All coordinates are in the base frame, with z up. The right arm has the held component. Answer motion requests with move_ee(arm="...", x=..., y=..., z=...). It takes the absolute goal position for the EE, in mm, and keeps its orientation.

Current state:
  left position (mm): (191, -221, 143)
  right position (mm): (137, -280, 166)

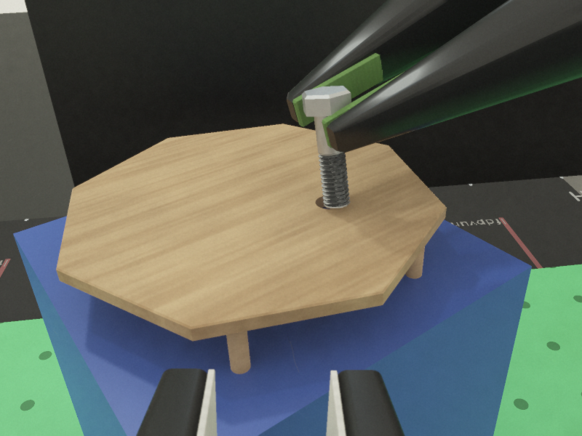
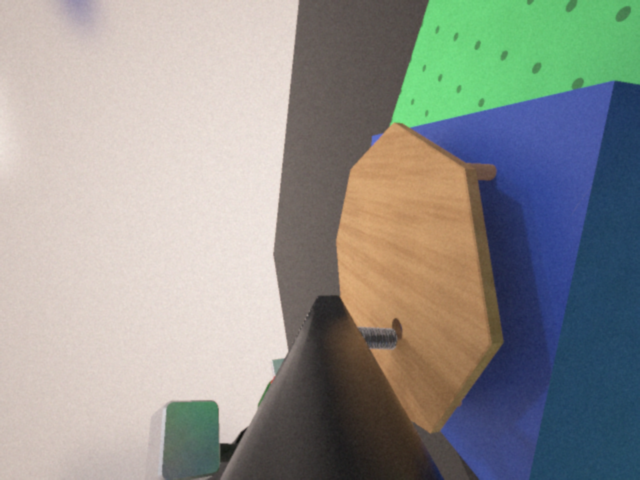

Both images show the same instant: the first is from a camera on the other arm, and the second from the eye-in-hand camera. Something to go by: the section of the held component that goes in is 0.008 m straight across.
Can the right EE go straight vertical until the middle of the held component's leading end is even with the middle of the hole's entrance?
move_ee(arm="right", x=137, y=-280, z=165)

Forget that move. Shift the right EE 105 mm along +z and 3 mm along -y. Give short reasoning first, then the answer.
Now at (137, -280, 166)
Move by (0, -3, 105)
x: 137 + 0 = 137
y: -280 - 3 = -283
z: 166 + 105 = 271
Final answer: move_ee(arm="right", x=137, y=-283, z=271)
